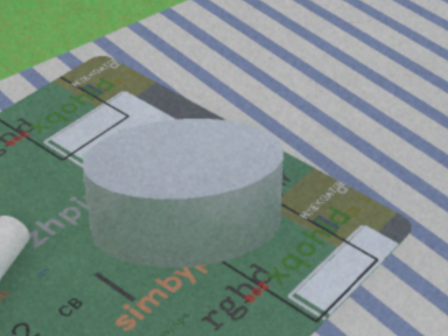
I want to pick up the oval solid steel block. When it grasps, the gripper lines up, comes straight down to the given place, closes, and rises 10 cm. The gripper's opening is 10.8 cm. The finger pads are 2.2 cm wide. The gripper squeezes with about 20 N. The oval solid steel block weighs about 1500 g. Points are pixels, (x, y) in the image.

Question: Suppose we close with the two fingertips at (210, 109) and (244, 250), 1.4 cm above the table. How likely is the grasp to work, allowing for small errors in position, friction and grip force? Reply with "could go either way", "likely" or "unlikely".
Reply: could go either way
